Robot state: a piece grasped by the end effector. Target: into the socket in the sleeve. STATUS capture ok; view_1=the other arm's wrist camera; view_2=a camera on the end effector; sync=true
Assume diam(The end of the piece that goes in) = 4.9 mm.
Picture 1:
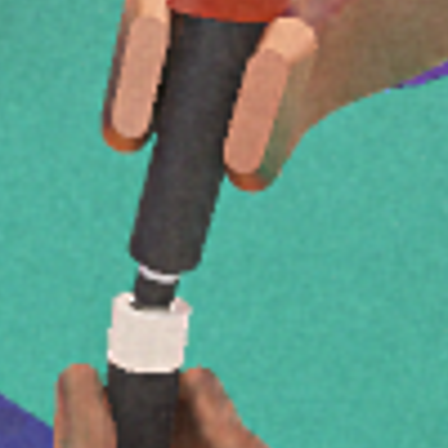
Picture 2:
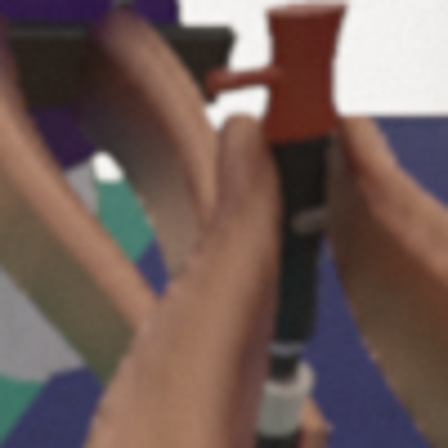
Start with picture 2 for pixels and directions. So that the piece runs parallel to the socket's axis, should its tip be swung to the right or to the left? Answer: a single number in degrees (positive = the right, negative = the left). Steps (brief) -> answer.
Tip at (281, 368)
30 mm back along its center line: (296, 154)
If it were straight, that would be at (340, 173)
The difference has a component of 47.8 px to the left
At about 8.41 px/mm, that's 47.8 / 8.41 = 5.7 mm
Its rear end leans asin(5.7 / 30) = 11° that way, so its tip points to the right
Answer: -11

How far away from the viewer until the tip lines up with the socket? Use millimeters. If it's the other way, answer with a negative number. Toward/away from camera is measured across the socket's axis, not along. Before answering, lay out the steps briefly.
Picture 2: tip at (281, 368), socket at (279, 372)
Picture 1: tip at (152, 297), socket at (151, 304)
Let g be the gap along the axis, d the offset away from picture 2's camera, and s the offset to the right in picture 2
s ≈ 0.0 mm
In picture 2 it looks 0.6 mm out along the axis: 0.79 g + 0.61 d = 0.6
In picture 1 it looks 0.8 mm out along the axis: 0.93 g - 0.31 d + 0.18 s = 0.8
Solving: g = 0.8 mm, d = -0.1 mm
Answer: +0.1

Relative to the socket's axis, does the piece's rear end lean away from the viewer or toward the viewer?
away
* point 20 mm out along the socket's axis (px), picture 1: (171, 132)
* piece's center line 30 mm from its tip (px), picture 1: (219, 43)
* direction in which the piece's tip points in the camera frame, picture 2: [-0.02, 0.93, 0.38]
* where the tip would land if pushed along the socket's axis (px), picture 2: (279, 373)
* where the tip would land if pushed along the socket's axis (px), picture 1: (151, 304)
